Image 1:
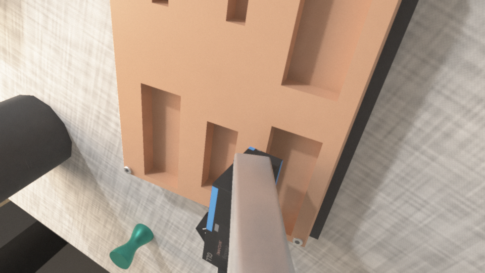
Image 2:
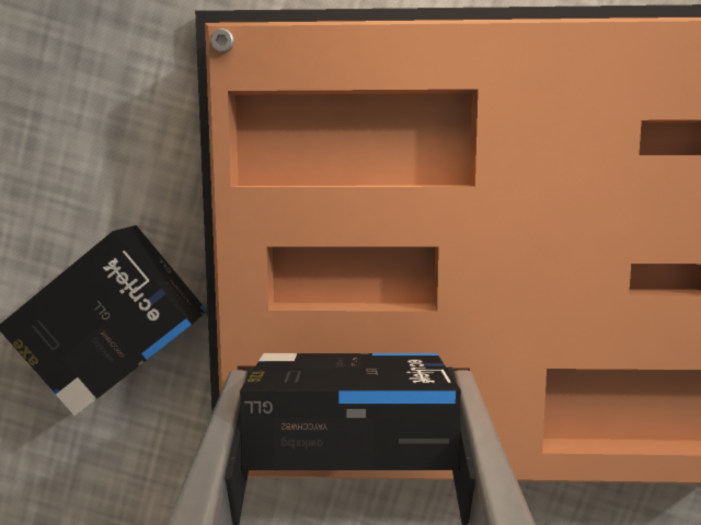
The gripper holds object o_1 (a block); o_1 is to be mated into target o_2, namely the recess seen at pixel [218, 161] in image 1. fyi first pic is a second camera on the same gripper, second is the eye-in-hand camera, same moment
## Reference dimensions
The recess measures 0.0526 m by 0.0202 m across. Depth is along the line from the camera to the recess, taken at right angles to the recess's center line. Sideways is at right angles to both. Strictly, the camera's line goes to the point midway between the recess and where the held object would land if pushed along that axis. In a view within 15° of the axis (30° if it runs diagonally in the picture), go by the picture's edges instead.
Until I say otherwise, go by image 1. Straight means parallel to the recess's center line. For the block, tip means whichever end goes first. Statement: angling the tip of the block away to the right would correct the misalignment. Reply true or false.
false
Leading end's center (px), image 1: (257, 189)
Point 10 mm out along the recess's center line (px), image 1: (210, 170)
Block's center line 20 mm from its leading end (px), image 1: (241, 210)
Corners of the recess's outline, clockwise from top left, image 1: (207, 120), (238, 131), (227, 198), (200, 187)
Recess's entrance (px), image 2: (352, 279)
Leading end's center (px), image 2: (350, 385)
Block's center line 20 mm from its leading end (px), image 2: (350, 405)
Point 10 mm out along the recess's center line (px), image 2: (351, 285)
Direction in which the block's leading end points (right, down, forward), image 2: [0.00, -0.07, 1.00]
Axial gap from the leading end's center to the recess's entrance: 10.2 mm
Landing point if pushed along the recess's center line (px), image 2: (351, 373)
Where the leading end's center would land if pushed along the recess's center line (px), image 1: (263, 179)
